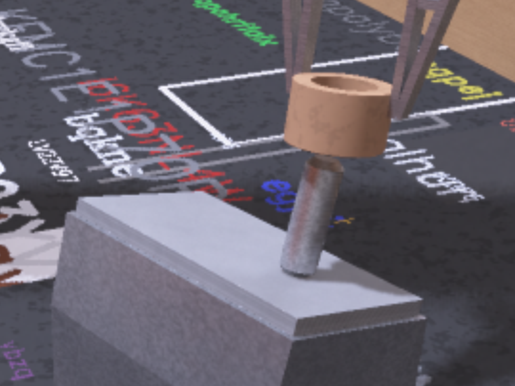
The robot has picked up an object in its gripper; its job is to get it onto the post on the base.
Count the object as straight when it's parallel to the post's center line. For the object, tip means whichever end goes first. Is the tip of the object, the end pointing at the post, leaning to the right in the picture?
Yes
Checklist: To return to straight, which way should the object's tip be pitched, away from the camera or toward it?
The tip should be pitched 2° toward the camera.
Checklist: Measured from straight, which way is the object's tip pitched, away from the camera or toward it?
The tip is pitched 2° away from the camera.
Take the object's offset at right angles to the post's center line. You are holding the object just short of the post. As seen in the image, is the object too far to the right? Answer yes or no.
Yes
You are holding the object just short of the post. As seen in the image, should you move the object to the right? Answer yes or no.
No
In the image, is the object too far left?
No
